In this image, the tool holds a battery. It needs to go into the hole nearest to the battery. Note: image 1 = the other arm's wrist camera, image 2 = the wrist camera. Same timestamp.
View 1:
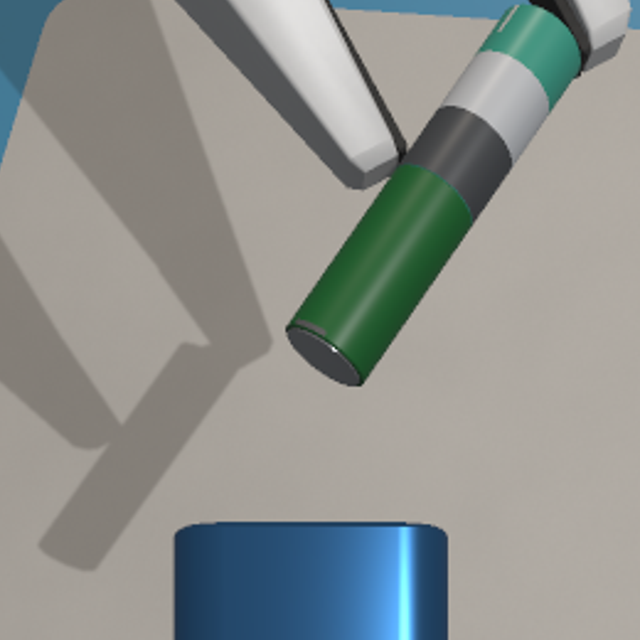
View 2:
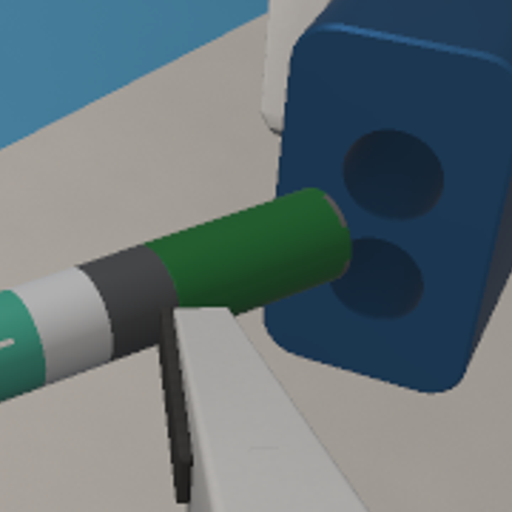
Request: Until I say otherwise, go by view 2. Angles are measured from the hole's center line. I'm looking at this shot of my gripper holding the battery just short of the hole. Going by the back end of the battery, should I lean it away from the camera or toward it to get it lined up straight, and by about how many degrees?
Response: Toward the camera, 15°
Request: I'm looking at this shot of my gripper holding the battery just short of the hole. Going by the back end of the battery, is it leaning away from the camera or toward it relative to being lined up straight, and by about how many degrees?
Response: Away from the camera, 15°
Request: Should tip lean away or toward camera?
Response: away
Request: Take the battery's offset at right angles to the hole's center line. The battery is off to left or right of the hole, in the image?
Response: Left
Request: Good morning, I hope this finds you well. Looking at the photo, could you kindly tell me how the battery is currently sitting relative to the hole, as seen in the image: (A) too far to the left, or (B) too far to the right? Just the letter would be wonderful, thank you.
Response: A
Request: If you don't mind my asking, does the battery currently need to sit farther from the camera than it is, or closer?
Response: farther
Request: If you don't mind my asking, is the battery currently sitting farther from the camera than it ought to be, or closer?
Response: closer
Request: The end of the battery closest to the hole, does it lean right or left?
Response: It leans right.
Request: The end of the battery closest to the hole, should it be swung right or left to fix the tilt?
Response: It should be swung left.
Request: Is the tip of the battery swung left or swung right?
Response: It's swung right.
